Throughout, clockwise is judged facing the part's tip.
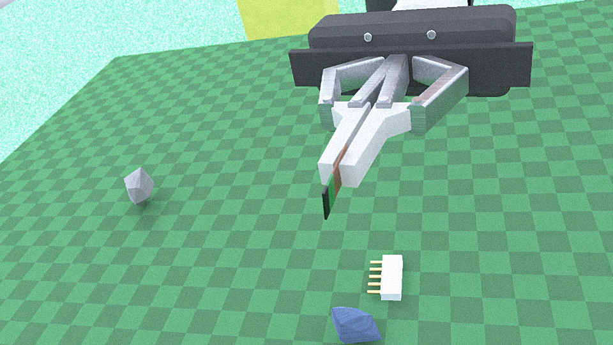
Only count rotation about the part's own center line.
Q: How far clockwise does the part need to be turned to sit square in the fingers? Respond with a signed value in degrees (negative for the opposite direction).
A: -10
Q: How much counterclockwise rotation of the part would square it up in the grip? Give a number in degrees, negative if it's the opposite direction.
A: 10
